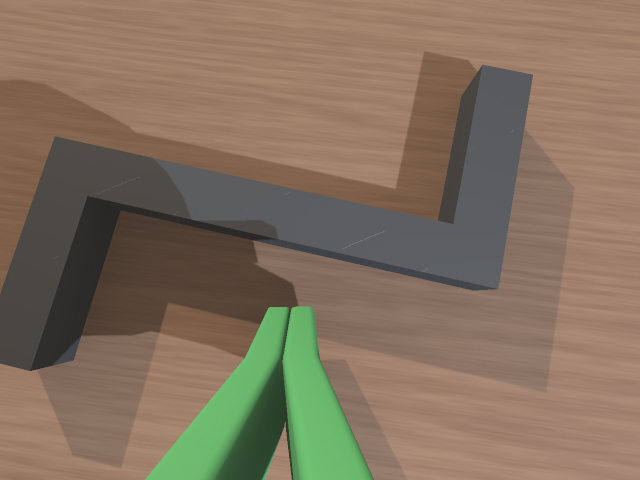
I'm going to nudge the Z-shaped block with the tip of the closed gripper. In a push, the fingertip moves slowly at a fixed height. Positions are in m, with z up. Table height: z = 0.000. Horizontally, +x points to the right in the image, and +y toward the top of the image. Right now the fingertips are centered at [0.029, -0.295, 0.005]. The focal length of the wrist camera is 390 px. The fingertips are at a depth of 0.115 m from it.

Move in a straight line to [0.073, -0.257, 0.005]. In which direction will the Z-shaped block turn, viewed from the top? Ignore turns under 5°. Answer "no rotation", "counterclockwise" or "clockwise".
counterclockwise

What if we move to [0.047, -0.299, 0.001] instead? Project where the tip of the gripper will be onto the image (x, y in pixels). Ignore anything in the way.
[351, 352]

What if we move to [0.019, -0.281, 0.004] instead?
[259, 291]

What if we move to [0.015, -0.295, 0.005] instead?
[243, 339]

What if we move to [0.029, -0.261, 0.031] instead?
[284, 204]
